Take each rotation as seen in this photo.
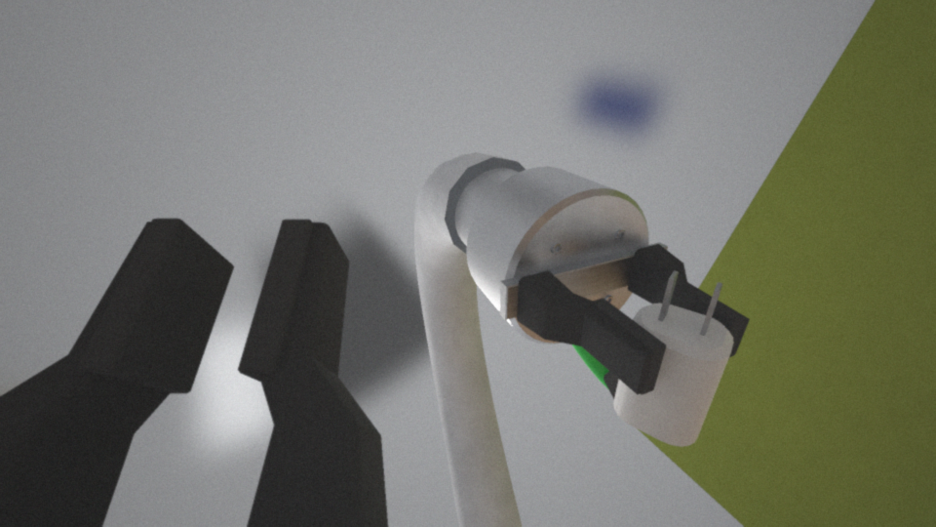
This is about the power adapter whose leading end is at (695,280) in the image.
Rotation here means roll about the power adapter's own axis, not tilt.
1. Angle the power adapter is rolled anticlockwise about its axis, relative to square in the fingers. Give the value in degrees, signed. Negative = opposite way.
29
